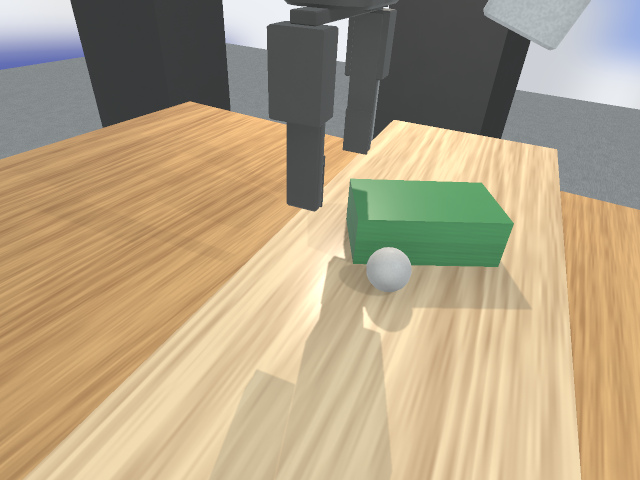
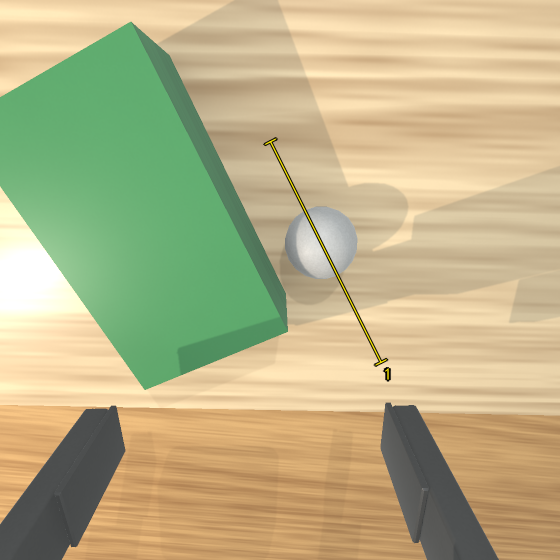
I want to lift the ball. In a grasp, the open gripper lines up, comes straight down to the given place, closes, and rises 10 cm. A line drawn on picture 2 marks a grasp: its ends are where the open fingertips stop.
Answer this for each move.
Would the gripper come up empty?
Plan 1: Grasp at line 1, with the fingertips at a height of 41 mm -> Yes.
